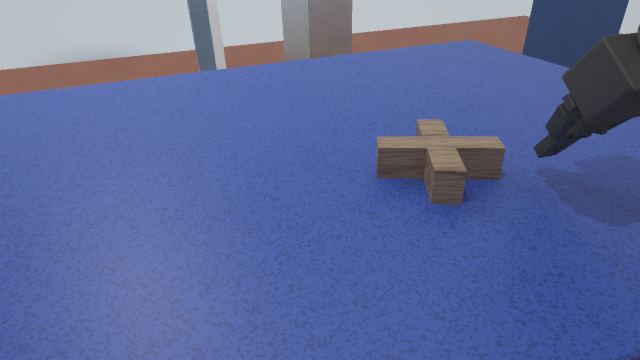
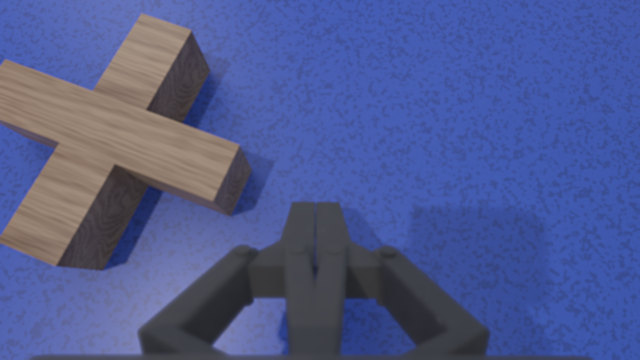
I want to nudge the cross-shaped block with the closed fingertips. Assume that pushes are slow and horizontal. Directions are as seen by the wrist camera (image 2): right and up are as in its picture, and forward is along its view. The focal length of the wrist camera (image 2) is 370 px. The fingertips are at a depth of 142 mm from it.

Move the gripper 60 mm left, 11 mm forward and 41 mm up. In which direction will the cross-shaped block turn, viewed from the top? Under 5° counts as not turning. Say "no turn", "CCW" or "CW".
CCW
